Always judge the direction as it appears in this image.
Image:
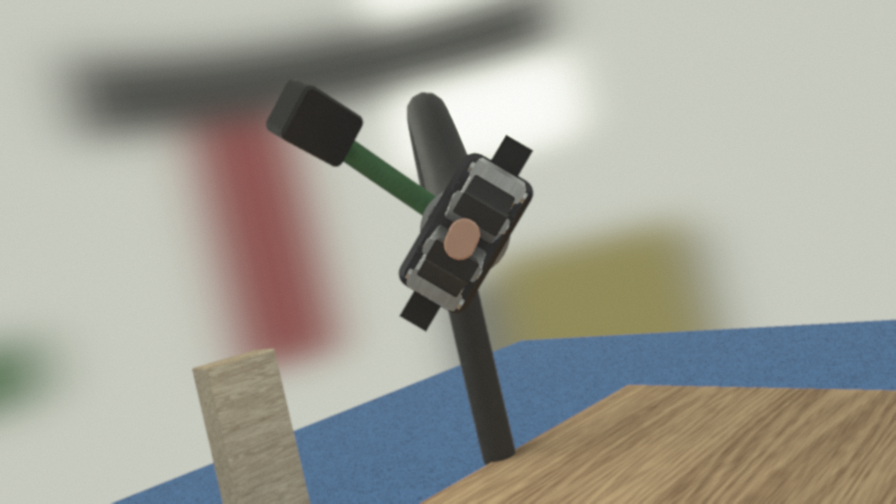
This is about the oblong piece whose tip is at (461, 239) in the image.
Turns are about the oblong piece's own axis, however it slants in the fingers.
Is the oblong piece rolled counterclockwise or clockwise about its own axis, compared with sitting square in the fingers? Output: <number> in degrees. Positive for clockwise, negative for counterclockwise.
-7
